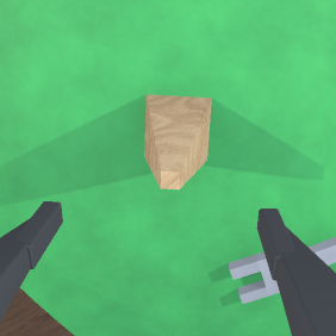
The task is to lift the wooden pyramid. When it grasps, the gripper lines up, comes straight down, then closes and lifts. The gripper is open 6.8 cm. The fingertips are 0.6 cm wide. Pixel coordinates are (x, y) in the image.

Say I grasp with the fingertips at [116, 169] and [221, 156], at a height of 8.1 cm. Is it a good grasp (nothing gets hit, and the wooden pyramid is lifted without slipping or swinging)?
Yes.
